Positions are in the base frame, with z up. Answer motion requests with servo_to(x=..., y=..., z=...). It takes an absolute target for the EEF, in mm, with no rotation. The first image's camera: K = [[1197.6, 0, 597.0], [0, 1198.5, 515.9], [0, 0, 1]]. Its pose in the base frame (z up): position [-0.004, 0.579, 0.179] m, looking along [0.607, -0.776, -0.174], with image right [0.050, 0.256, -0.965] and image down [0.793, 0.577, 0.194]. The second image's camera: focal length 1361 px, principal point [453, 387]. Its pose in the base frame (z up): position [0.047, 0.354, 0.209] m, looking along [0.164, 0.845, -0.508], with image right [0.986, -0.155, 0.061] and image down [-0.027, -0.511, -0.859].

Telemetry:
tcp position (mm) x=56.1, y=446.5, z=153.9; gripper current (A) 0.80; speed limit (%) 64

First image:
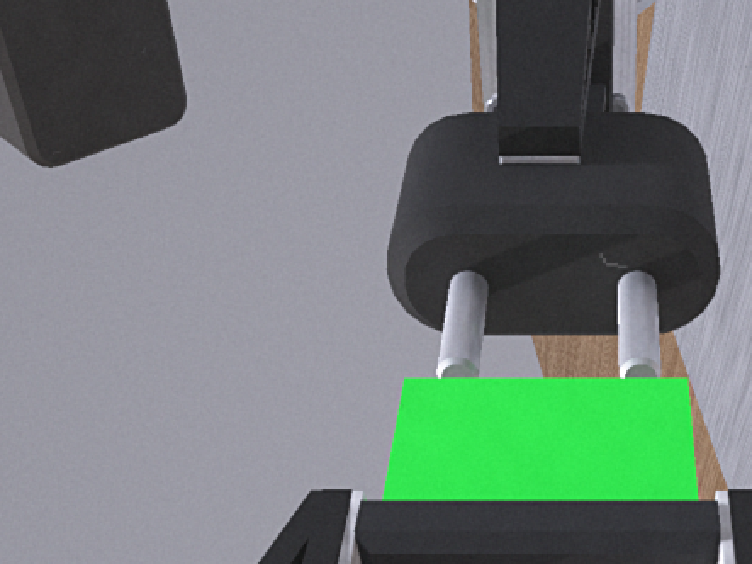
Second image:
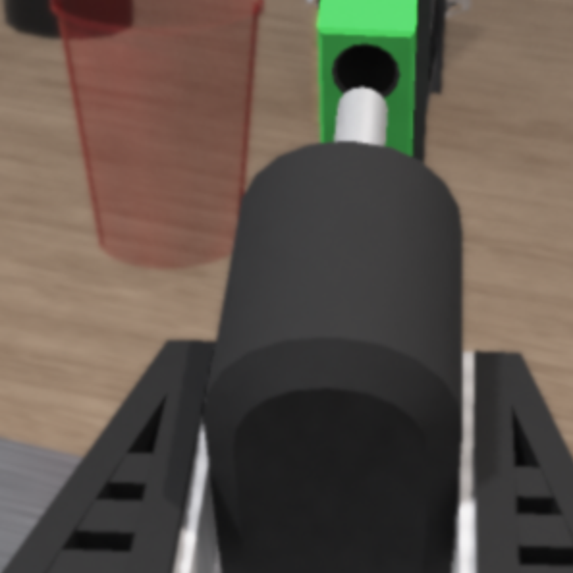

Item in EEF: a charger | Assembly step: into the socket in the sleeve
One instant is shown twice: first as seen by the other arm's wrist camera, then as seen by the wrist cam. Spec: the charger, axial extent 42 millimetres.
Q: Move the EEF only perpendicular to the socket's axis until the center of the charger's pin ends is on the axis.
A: servo_to(x=56.1, y=446.5, z=153.9)
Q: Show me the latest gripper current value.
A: 0.80 A
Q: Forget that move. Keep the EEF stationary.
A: servo_to(x=56.1, y=446.5, z=153.9)
